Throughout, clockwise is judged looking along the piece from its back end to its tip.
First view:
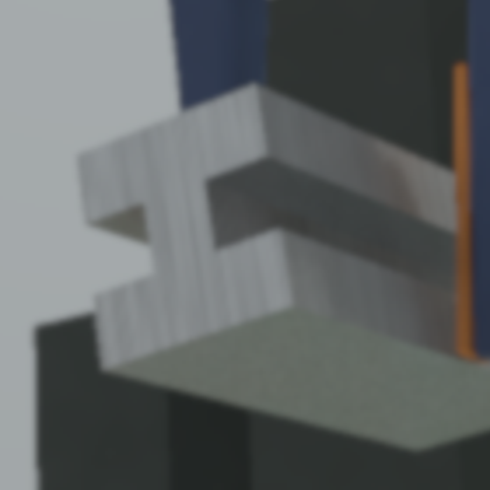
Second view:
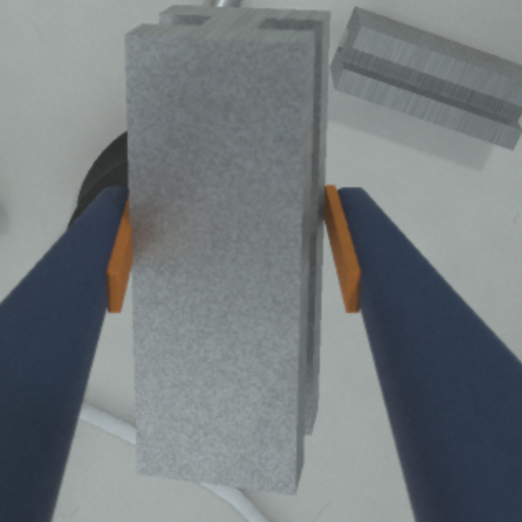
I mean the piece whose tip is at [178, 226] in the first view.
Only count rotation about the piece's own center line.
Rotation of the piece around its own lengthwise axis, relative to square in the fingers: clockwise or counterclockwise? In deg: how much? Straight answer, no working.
12° clockwise

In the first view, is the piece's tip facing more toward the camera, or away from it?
toward

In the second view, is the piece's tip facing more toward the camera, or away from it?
away
